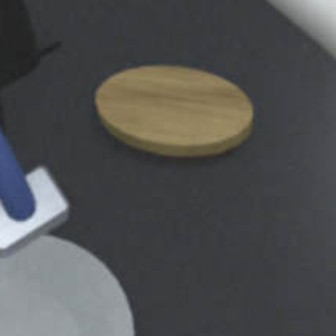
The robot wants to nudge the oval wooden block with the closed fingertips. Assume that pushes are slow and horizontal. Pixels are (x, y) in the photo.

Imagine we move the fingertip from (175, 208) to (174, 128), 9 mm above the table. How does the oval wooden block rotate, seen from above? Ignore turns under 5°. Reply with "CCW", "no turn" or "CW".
no turn
